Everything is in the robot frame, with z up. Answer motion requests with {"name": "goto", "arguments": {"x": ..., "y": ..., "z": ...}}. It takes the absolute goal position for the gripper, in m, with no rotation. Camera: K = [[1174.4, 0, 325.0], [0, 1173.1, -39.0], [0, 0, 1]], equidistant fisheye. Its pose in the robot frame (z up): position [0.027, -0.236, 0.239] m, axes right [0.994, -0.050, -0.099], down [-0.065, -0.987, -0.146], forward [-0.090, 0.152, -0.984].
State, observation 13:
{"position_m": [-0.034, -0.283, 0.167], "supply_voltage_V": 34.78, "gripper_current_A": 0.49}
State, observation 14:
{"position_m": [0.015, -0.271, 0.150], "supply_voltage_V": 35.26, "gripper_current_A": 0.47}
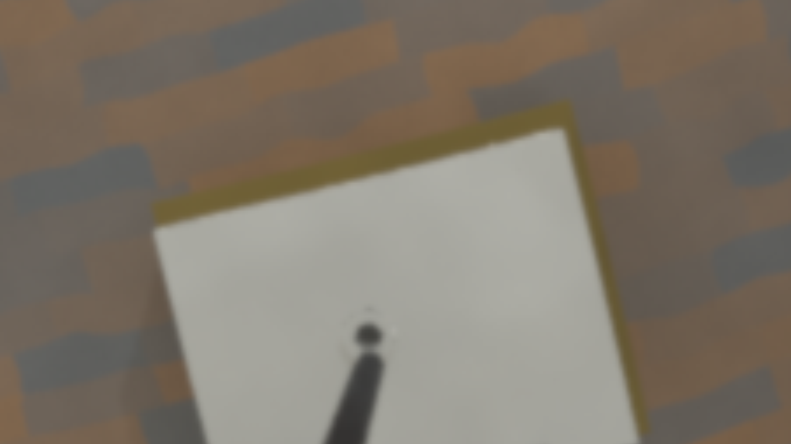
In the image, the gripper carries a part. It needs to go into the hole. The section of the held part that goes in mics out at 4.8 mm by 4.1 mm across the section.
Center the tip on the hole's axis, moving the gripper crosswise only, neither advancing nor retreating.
{"name": "goto", "arguments": {"x": 0.014, "y": -0.268, "z": 0.150}}

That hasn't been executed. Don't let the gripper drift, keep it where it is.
{"name": "goto", "arguments": {"x": 0.015, "y": -0.271, "z": 0.150}}

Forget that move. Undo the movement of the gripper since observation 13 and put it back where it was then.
{"name": "goto", "arguments": {"x": -0.034, "y": -0.283, "z": 0.167}}
